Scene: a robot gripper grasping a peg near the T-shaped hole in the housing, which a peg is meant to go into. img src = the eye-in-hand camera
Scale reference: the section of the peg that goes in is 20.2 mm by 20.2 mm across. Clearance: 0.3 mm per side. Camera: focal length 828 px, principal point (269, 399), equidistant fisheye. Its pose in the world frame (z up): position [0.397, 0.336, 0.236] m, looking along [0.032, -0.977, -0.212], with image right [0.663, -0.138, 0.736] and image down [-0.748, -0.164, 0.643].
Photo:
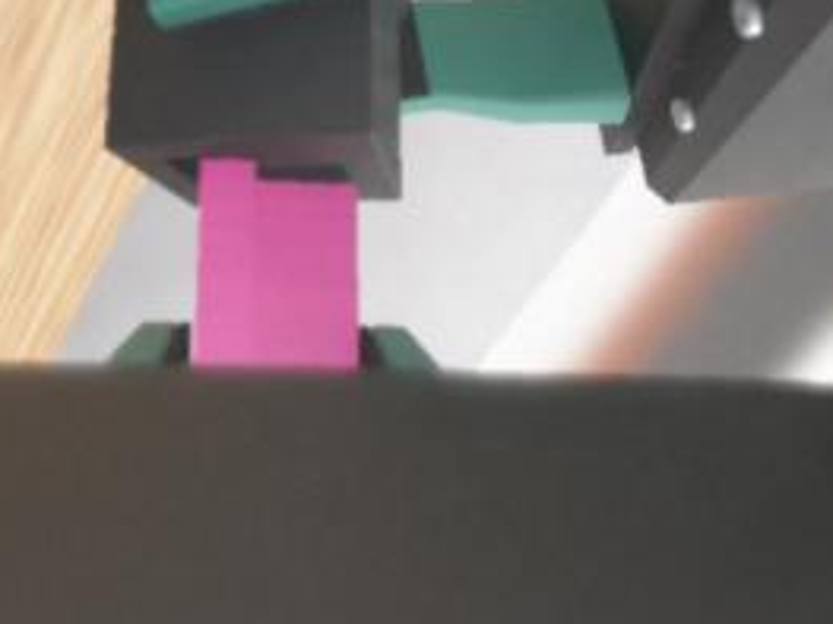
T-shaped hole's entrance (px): (267, 176)
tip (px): (277, 191)
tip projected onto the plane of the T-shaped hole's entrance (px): (277, 182)
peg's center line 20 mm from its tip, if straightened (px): (274, 342)
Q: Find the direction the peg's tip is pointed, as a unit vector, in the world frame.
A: [0.76, 0.06, -0.65]
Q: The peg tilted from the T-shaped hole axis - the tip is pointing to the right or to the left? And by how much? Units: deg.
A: 0°
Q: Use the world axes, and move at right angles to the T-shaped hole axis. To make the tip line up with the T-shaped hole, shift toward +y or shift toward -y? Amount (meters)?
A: +y, 0.003 m
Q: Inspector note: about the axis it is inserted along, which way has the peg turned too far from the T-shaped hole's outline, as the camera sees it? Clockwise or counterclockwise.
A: clockwise
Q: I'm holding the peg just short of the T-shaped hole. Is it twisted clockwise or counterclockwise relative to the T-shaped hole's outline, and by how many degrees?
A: Clockwise, 20 degrees.
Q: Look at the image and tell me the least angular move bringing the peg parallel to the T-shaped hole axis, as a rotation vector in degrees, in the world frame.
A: [4, -1, 5]
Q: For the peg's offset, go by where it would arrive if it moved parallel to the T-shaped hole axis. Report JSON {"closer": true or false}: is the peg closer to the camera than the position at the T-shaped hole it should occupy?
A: {"closer": false}
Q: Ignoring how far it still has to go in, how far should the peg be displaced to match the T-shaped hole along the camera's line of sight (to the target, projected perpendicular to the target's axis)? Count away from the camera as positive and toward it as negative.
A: -3 mm
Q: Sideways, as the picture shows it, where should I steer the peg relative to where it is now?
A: Further left
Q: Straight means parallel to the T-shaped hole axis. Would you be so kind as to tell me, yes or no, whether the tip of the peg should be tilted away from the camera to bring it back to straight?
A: No
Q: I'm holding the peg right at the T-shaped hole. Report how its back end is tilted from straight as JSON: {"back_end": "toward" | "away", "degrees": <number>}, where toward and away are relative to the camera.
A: {"back_end": "toward", "degrees": 6}
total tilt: 6°
